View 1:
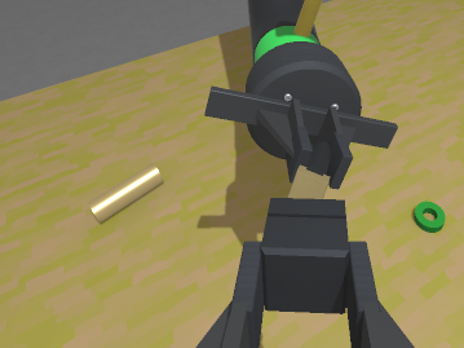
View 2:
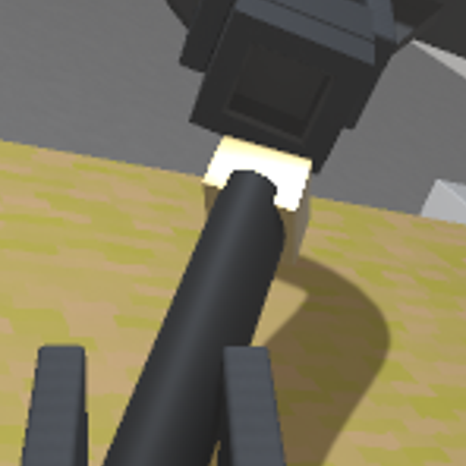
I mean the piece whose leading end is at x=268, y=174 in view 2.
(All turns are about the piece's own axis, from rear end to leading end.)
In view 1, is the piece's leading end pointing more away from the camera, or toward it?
toward
